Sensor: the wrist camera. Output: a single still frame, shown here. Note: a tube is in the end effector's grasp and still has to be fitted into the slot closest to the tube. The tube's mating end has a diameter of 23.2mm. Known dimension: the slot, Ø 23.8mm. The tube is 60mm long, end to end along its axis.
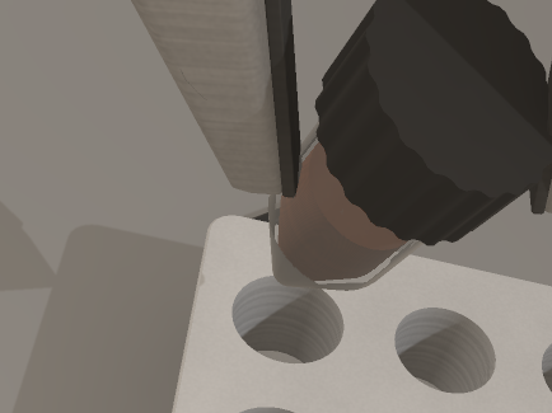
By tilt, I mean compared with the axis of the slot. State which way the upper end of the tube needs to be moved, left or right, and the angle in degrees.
Left, 17 degrees
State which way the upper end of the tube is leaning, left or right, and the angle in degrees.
Right, 17 degrees
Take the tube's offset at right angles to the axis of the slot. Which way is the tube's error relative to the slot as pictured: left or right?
Left
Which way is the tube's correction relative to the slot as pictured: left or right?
Right
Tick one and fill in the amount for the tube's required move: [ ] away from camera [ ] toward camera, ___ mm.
Away from camera, 4 mm
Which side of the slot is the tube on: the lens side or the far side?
the lens side
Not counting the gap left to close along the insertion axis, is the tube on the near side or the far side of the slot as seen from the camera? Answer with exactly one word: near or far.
near
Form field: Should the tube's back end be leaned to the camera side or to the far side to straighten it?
The back end should be leaned 16° to the far side.
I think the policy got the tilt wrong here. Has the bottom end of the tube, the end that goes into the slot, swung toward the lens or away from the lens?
away
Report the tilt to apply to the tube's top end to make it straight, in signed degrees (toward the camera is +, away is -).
-16°
